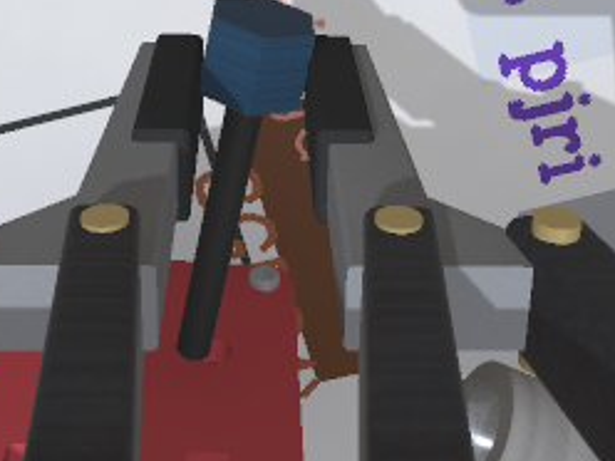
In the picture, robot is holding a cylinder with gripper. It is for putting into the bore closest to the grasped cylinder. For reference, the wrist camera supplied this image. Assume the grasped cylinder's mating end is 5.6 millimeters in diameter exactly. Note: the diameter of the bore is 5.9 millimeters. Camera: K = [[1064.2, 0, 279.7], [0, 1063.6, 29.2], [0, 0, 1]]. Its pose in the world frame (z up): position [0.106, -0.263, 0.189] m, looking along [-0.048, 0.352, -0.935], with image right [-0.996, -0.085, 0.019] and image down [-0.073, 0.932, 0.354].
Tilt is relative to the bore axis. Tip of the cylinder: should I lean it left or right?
Right.
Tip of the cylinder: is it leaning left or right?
Left.
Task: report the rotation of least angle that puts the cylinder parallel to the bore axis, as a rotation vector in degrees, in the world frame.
[3, 0, 7]
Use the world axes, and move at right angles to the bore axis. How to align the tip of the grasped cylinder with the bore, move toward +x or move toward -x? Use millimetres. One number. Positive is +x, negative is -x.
-3.4
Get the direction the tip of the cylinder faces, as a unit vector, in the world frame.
[0.12, 0.99, -0.05]
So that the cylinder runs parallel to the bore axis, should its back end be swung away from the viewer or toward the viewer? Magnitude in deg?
3 deg away
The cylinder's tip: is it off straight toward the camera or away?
Away, by 3°.
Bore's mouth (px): (214,351)
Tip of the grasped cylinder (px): (192,351)
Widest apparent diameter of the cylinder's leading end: 27 px
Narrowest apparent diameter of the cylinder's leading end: 18 px
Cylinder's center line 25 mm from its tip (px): (220,221)
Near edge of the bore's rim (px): (213,362)
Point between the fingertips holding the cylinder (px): (253,72)
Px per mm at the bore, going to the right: 6.2
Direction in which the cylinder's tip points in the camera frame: [-0.20, 0.90, 0.39]
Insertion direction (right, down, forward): [-0.09, 0.93, 0.35]
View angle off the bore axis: 52 deg
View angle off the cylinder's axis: 50 deg
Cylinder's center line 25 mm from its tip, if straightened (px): (201,215)
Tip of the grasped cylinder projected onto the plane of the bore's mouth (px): (192,353)
